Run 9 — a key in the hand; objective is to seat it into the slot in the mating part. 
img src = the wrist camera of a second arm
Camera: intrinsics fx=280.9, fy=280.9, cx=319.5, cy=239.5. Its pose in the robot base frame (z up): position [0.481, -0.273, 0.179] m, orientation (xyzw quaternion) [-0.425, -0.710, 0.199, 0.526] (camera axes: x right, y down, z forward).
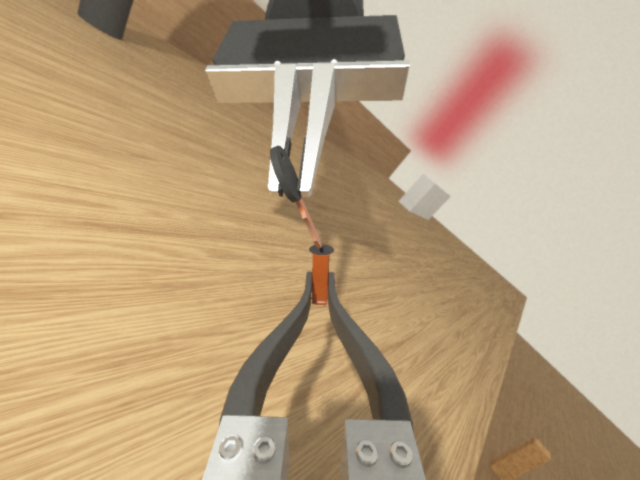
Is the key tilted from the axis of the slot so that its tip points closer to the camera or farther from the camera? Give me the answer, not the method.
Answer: farther
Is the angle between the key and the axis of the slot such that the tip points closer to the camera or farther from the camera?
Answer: farther
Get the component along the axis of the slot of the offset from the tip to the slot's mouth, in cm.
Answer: 0.36 cm
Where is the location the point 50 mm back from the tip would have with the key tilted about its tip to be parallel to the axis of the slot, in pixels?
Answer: [322, 142]
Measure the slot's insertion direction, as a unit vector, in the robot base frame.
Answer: [0.00, 0.56, -0.83]
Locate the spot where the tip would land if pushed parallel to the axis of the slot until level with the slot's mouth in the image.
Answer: [319, 253]
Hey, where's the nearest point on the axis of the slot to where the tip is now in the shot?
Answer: [321, 243]
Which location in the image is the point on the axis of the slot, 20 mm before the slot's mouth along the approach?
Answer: [322, 213]
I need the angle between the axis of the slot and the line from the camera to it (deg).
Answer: 65 degrees
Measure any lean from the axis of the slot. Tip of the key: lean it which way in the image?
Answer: Left
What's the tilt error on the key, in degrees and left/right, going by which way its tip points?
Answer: 23° right
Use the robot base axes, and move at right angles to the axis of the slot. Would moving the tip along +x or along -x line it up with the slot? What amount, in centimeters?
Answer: -x, 0.49 cm
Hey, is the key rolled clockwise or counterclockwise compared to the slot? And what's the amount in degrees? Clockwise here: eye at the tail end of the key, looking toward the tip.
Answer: Unclear from this view: somewhere between 10 degrees clockwise and 22 degrees counterclockwise. A closer look or another angle would help.
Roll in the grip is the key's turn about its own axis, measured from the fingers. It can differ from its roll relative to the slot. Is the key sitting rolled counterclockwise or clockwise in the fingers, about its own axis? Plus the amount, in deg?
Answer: Can't tell exactly from this view: somewhere between 22 degrees clockwise and 10 degrees counterclockwise. A closer look or another angle would help.
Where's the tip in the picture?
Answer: [319, 247]
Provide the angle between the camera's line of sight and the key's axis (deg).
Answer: 65 degrees
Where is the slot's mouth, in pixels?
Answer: [321, 249]
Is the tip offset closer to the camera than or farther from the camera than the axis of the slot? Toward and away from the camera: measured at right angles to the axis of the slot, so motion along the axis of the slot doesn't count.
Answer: closer
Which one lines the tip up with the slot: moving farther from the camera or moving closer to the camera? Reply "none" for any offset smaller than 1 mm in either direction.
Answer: farther
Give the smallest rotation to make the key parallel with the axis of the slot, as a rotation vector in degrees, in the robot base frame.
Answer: [-23, -3, -2]
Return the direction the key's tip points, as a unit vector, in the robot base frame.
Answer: [-0.07, 0.84, -0.54]
